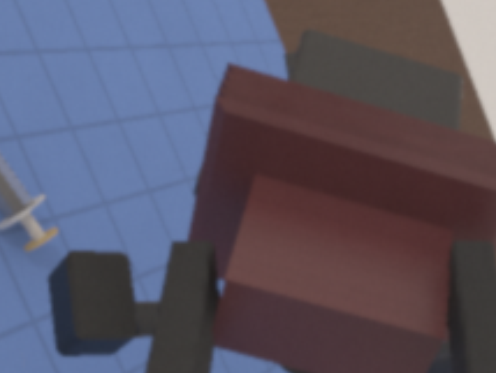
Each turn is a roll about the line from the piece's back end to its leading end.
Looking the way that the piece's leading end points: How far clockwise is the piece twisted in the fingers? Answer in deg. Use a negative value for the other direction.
15
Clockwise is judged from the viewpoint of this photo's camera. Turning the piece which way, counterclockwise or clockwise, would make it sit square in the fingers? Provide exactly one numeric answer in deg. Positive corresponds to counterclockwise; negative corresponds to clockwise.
15
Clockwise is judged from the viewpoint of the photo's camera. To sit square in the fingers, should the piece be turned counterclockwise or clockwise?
Counterclockwise
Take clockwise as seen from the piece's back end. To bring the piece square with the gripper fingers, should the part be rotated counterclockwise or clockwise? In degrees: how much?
15° counterclockwise
